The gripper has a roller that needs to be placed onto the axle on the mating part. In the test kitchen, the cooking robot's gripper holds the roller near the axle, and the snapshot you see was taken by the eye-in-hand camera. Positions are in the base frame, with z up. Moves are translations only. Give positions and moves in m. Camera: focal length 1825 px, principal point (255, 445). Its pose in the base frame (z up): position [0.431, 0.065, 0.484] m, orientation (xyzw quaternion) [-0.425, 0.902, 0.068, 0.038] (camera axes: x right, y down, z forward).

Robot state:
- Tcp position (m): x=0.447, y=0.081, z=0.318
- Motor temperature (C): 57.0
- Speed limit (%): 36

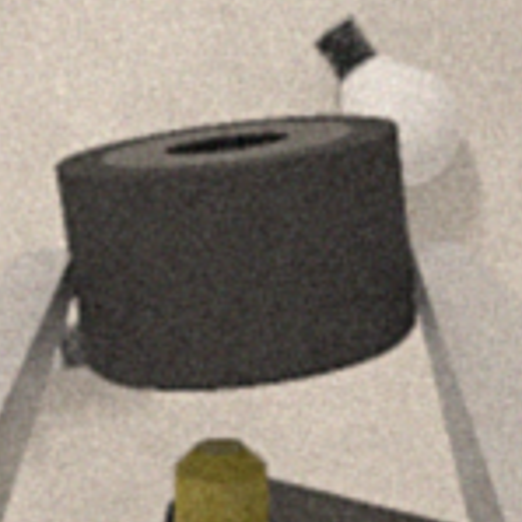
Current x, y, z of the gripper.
x=0.447, y=0.081, z=0.318

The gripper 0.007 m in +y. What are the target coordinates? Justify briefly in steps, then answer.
Now at x=0.447, y=0.081, z=0.318
Move by x=0.000, y=0.007, z=0.000
x: 0.447 + 0.000 = 0.447
y: 0.081 + 0.007 = 0.088
z: 0.318 + 0.000 = 0.318
Final answer: x=0.447, y=0.088, z=0.318

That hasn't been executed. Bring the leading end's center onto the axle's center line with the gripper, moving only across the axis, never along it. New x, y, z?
x=0.448, y=0.084, z=0.322

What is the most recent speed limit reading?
36%
